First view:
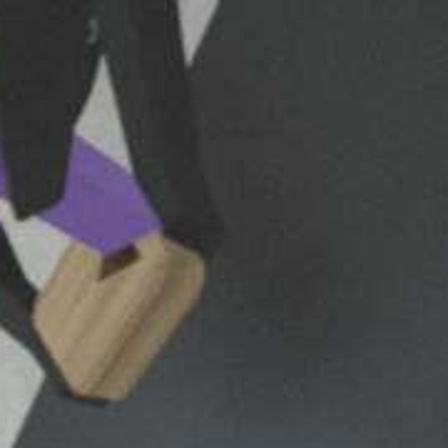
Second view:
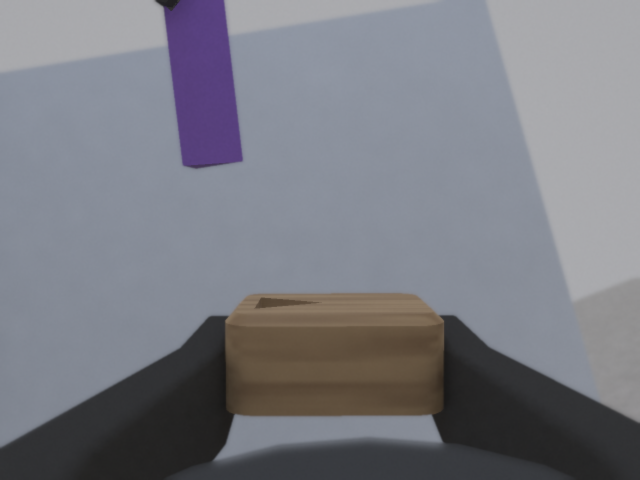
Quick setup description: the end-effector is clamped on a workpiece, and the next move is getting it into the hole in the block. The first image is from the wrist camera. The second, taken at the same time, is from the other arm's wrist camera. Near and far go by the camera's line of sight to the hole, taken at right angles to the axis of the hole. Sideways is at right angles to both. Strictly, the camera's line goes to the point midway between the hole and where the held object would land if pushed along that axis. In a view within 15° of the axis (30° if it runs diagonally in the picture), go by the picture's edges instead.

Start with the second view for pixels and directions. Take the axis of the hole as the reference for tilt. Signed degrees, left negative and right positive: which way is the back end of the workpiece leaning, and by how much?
-6°

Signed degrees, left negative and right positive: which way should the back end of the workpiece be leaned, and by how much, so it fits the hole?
+6°

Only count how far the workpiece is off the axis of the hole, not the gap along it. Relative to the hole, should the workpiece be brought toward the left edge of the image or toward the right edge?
It should be brought toward the right edge.

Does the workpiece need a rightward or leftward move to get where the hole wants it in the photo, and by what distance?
Rightward, 13.5 mm

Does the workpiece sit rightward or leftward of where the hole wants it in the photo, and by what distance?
Leftward, 13.5 mm

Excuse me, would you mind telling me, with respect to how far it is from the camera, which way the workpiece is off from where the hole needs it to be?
Too far from the camera
